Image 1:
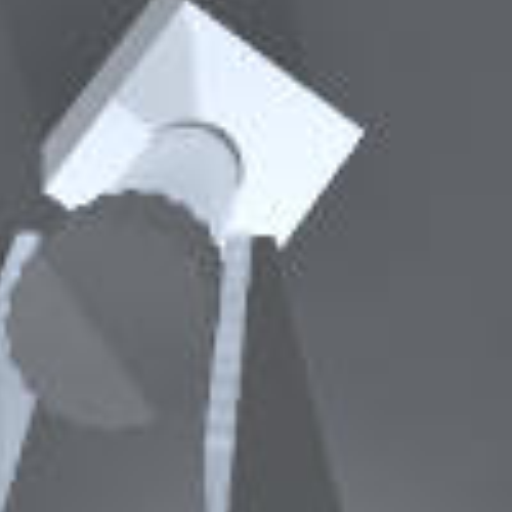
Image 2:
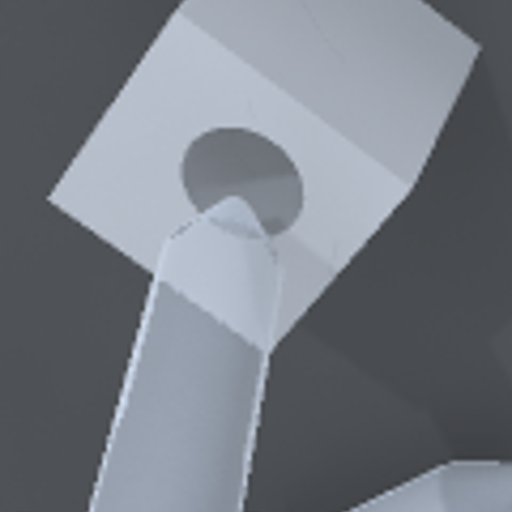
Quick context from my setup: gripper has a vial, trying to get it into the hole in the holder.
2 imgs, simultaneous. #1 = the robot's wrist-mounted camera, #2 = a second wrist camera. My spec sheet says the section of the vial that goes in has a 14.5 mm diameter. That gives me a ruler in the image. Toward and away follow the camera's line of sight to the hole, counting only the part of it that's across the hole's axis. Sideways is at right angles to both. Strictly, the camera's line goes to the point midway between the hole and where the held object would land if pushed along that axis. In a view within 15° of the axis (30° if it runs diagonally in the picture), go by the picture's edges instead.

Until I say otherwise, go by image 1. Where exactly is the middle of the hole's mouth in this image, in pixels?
[191, 172]
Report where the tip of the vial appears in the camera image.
[194, 164]
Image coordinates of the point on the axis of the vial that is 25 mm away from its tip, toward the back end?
[178, 195]
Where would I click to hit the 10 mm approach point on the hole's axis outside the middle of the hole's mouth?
[199, 186]
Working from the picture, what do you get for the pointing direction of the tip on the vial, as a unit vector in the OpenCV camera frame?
[0.00, 0.00, 1.00]
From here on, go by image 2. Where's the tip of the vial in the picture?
[235, 209]
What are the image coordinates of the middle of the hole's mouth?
[242, 184]
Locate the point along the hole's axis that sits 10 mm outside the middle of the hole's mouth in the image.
[215, 226]
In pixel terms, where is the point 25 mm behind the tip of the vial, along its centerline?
[207, 331]
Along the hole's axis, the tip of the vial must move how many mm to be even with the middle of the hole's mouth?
3 mm
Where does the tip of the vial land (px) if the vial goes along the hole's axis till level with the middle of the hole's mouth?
[242, 196]
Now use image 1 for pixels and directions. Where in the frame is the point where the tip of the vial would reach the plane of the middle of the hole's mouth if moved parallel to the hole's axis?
[192, 160]
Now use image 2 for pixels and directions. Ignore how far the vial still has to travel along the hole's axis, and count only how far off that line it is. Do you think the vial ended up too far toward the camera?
No
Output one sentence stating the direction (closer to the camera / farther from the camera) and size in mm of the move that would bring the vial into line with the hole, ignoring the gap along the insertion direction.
Move it 2 mm closer to the camera.
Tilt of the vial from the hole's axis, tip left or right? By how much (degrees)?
11° left
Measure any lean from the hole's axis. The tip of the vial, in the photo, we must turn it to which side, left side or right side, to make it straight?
right
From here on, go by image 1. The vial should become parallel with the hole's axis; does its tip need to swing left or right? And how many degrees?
11° left
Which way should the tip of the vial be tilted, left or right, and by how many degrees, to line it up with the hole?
Left, 11 degrees
